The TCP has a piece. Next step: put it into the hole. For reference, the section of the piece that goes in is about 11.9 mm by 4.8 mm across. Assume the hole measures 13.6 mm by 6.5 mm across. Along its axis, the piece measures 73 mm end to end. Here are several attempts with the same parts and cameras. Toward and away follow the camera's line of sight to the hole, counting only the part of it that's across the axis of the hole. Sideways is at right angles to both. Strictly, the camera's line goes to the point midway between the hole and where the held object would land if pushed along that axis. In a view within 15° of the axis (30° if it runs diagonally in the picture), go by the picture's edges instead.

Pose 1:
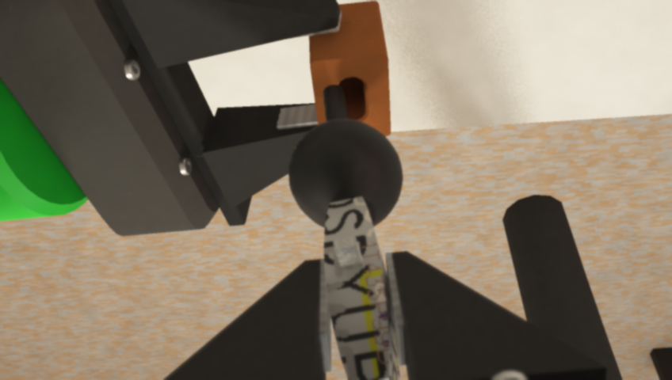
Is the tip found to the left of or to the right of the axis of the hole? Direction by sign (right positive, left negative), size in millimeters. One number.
-4.0
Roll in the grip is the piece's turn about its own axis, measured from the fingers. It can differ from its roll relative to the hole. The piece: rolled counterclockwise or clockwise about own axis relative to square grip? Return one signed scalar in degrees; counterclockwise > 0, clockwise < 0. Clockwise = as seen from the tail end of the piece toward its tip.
7.2
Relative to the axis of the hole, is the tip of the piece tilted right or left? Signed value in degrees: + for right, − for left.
-2.2
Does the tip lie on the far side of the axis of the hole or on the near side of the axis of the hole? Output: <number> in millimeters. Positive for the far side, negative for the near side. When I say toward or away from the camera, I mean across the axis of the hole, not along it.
-2.8
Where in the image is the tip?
(336, 102)
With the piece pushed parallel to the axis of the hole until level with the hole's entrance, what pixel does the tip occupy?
(335, 93)

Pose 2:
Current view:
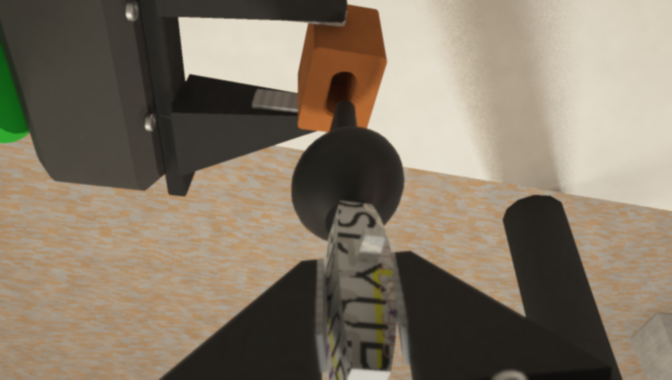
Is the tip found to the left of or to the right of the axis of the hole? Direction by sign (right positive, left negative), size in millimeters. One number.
-0.3
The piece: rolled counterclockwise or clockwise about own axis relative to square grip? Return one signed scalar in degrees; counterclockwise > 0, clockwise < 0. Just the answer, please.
-16.9
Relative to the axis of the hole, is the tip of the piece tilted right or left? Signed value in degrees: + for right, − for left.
-0.1
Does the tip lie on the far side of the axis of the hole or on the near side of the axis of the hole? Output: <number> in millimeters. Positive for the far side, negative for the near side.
0.1
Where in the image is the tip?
(341, 119)
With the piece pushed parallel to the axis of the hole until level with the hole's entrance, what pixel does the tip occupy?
(339, 94)

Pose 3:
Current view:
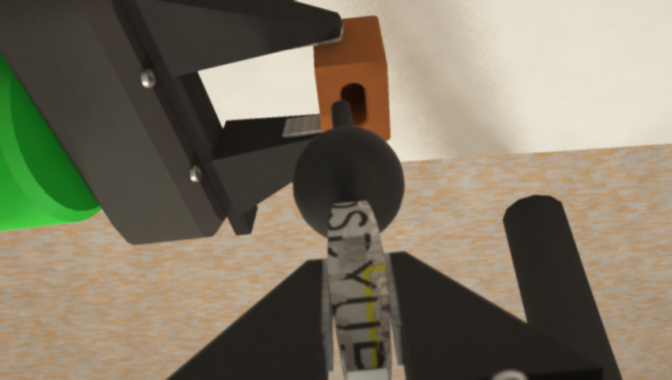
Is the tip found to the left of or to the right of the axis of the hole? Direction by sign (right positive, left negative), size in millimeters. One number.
-3.4
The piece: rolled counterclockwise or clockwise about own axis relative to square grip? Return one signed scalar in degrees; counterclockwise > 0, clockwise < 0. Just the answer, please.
0.0
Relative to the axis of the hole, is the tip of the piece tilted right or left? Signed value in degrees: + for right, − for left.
-0.3
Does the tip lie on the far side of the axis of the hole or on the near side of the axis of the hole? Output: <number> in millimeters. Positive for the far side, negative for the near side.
-4.5
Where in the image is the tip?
(341, 118)
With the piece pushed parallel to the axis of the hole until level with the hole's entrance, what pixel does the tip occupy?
(339, 93)

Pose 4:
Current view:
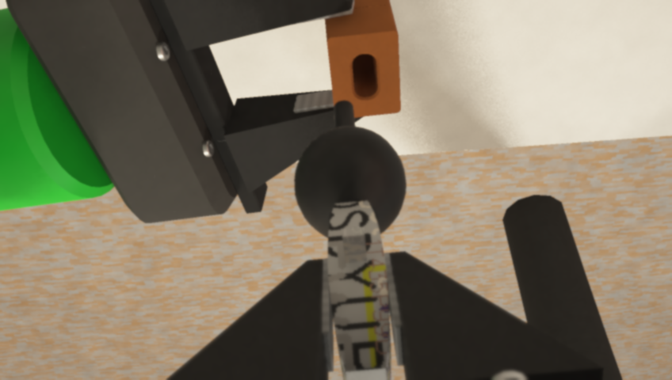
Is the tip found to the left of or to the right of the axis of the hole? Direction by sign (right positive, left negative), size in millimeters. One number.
-6.8
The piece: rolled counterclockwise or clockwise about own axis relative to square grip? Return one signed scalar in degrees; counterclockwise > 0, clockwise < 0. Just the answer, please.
0.0
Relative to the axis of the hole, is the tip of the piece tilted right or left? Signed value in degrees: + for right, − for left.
1.0
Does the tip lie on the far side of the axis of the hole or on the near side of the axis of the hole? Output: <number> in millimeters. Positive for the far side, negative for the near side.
-1.1
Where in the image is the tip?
(344, 118)
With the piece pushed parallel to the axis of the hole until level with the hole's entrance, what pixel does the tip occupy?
(339, 77)

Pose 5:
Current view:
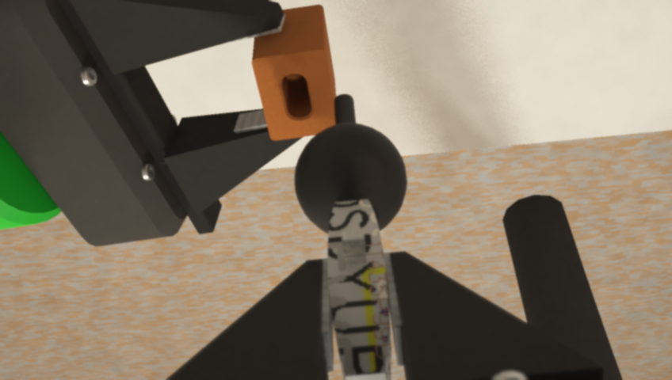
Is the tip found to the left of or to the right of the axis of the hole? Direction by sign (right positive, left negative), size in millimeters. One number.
11.9
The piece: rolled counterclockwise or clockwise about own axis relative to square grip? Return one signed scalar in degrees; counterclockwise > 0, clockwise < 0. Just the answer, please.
0.6
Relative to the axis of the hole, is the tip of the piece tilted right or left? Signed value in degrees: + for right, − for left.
-0.2
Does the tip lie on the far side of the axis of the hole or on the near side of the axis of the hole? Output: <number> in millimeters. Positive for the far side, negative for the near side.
-2.0
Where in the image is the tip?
(345, 112)
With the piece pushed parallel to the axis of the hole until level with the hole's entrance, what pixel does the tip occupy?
(343, 89)

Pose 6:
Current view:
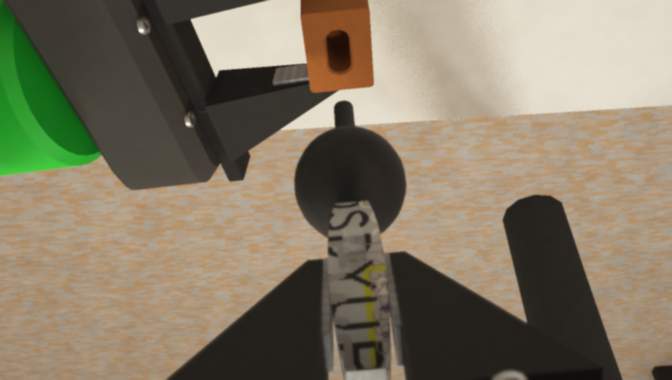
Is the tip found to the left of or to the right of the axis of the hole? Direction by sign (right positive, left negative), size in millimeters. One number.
0.0
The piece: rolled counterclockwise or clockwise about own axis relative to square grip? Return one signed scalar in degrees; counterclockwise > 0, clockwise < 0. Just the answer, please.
0.0
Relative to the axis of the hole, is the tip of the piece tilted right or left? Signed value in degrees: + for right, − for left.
0.0
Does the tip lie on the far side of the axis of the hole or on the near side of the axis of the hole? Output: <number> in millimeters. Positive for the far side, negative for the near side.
0.0
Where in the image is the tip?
(344, 118)
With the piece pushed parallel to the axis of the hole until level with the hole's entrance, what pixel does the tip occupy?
(338, 52)

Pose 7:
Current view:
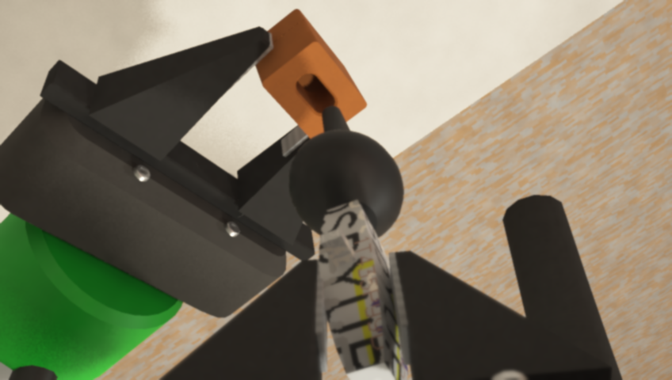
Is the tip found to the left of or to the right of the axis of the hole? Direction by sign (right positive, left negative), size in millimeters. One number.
1.5
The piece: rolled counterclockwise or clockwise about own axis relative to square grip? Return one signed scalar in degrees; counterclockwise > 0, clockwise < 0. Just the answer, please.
16.9
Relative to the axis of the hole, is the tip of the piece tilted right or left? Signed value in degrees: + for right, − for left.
10.9
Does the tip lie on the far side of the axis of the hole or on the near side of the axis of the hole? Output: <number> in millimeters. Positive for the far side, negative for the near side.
-0.6
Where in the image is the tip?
(337, 123)
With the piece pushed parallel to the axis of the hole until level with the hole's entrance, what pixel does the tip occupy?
(320, 90)

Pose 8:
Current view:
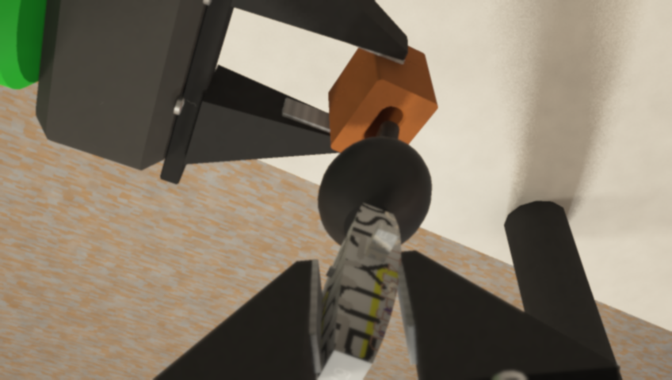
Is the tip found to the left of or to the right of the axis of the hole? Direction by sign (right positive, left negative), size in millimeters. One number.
-0.2
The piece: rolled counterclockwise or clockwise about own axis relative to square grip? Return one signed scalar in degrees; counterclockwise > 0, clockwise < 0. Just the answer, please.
-24.9
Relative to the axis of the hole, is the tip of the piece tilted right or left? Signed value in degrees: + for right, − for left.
10.0
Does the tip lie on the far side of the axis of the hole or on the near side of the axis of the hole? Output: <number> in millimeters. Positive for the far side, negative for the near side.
-3.2
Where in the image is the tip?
(384, 139)
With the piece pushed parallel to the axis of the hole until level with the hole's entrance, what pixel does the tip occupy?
(381, 118)
